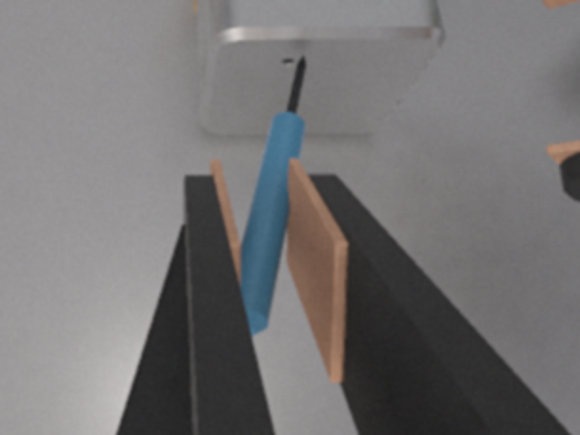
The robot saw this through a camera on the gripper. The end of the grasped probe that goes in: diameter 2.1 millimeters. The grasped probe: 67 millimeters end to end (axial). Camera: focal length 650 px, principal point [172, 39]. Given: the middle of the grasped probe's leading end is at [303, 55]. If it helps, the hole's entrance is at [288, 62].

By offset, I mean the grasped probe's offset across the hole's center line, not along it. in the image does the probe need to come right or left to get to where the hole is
left
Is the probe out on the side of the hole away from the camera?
No
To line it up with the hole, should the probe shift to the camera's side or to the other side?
the other side
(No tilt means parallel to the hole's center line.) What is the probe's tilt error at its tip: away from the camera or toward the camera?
The tip is off by 26° away from the camera.
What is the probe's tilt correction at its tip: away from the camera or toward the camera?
The tip needs 26° toward the camera.
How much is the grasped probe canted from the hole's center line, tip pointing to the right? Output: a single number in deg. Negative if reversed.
12
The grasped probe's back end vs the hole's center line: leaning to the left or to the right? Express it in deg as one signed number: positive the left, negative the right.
12
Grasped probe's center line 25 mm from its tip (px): [286, 131]
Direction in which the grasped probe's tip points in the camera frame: [0.29, -0.59, 0.76]
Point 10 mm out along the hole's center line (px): [292, 101]
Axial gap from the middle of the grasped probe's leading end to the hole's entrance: 0.6 mm
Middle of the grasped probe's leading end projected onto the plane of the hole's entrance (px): [303, 53]
